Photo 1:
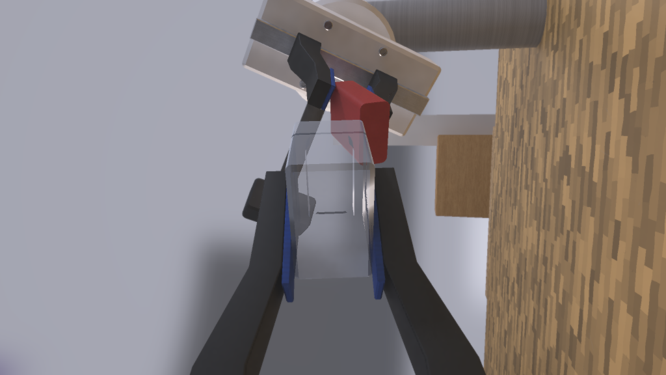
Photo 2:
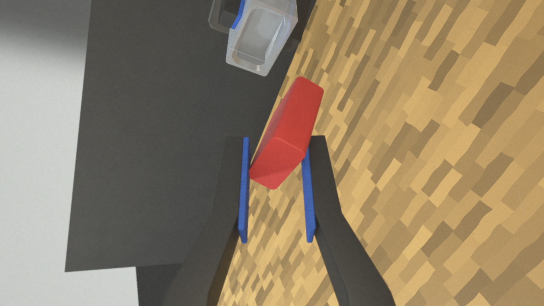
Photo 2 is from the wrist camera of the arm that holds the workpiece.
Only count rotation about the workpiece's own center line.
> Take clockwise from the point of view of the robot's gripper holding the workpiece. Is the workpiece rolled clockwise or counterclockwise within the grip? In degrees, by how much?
clockwise, 26°
